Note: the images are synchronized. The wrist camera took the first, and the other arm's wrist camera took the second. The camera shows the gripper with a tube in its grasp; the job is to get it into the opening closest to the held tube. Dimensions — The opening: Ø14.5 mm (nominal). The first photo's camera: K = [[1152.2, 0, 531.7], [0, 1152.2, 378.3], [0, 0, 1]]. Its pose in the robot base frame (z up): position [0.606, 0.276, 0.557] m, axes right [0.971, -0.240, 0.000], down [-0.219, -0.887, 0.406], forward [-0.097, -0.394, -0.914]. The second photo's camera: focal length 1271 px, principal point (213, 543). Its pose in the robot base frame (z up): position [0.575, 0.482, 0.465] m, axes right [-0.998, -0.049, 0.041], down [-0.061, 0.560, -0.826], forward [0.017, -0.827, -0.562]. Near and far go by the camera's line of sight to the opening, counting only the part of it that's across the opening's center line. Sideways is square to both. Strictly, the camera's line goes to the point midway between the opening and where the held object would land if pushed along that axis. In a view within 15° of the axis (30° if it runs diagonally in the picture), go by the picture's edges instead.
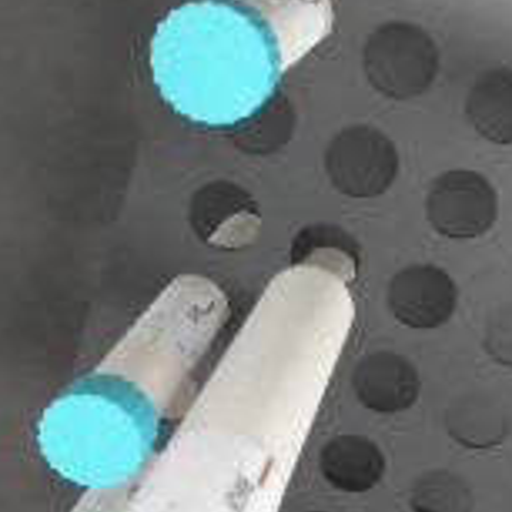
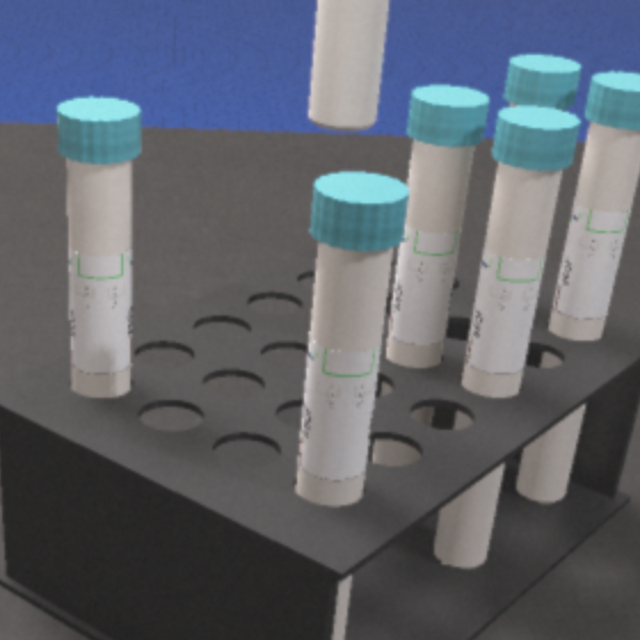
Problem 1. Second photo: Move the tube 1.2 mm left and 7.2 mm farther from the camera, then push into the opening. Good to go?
No. That move goes the wrong way. Shift the tube 1.2 mm left and 7.2 mm closer to the camera. Then slide it straight in.
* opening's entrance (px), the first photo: (361, 162)
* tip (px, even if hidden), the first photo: (309, 305)
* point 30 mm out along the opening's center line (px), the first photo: (338, 202)
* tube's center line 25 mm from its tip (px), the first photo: (276, 371)
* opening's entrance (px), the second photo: (308, 414)
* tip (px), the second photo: (341, 122)
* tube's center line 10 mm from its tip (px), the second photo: (346, 70)
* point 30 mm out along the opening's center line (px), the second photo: (320, 287)
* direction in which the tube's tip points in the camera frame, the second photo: [-0.04, 0.83, 0.56]
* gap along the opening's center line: 62.0 mm
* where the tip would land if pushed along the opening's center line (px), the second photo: (315, 400)
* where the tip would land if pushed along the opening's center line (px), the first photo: (364, 198)
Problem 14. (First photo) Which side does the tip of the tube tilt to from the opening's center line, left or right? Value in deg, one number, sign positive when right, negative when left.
0.0
